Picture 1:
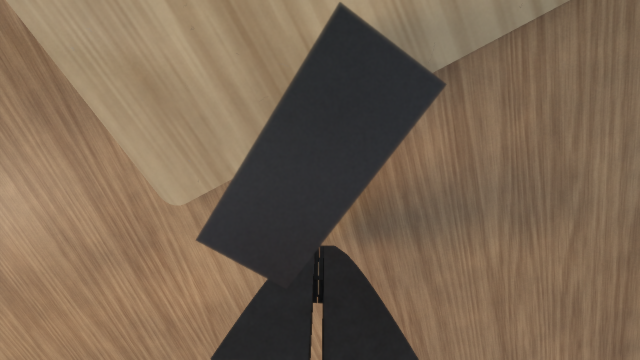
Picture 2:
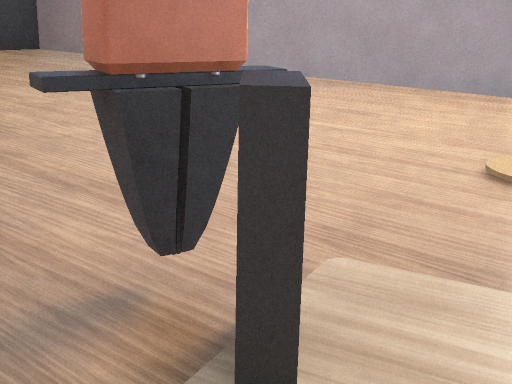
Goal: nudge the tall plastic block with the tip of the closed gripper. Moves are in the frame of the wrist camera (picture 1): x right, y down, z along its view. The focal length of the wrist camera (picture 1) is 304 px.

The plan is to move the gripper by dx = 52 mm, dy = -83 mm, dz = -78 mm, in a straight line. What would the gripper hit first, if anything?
The tall plastic block

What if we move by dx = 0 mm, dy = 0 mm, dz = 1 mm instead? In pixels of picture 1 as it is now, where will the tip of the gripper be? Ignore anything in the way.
(319, 255)
